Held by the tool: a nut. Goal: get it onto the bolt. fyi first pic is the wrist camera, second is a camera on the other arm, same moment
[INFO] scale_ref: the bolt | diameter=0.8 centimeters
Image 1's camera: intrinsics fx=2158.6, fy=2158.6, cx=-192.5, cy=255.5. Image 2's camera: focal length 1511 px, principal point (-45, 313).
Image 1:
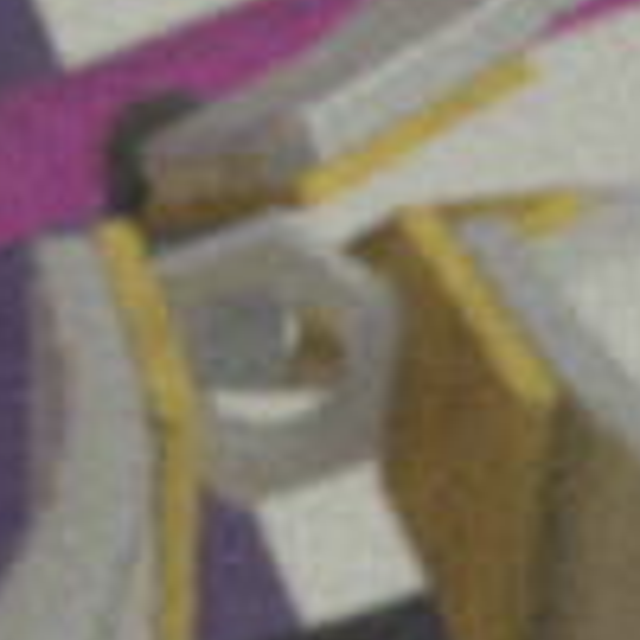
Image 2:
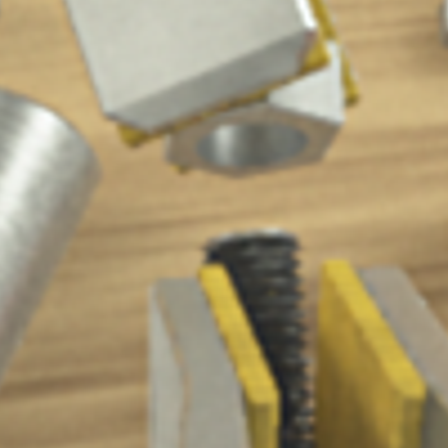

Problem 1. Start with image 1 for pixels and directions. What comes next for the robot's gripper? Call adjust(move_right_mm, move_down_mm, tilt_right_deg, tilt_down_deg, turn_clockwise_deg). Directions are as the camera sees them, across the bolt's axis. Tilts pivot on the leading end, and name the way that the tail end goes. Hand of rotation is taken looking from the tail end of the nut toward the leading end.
adjust(-1.4, 1.1, 7, 0, 0)

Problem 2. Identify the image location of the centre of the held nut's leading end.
(263, 341)

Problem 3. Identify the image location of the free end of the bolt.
(226, 329)

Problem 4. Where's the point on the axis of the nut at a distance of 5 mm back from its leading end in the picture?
(260, 364)

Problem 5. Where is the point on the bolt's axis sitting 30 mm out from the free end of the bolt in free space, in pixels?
(280, 489)

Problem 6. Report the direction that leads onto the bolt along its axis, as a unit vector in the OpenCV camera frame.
[0.11, -0.20, 0.97]

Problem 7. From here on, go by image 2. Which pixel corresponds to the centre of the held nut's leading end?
(251, 145)

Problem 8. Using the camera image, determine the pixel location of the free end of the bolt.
(249, 239)

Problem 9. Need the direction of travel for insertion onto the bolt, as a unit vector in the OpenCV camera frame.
[0.05, 0.98, -0.18]

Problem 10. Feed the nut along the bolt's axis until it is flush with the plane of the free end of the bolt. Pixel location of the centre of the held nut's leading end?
(259, 234)

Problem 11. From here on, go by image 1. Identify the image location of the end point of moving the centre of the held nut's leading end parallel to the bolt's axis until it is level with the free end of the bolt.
(251, 311)
